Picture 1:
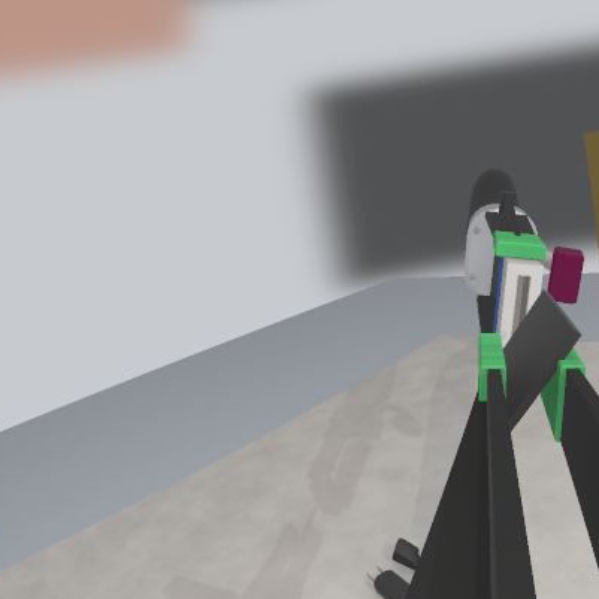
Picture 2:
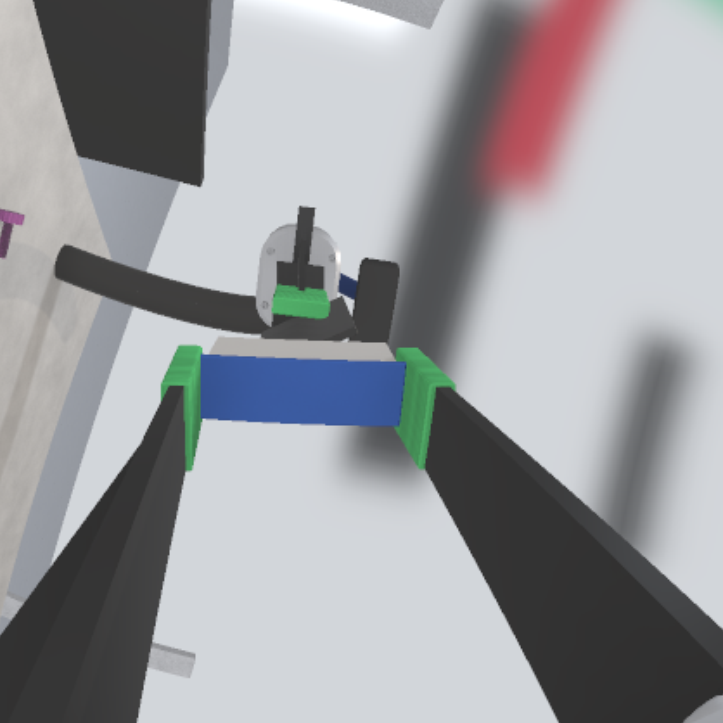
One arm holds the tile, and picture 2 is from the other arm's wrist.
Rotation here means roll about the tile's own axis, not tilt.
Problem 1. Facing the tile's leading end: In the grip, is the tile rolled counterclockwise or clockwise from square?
counterclockwise
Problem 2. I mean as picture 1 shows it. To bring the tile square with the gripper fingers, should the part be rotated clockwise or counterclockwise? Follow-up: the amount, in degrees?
32° counterclockwise
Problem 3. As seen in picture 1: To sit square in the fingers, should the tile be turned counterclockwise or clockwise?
counterclockwise
